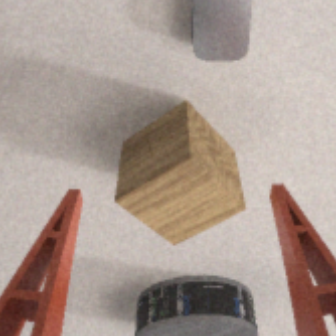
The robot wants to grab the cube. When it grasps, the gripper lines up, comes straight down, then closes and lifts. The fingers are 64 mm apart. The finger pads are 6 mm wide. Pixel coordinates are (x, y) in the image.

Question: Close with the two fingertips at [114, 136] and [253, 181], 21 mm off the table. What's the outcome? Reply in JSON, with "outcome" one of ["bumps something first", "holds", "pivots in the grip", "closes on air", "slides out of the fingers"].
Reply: {"outcome": "holds"}
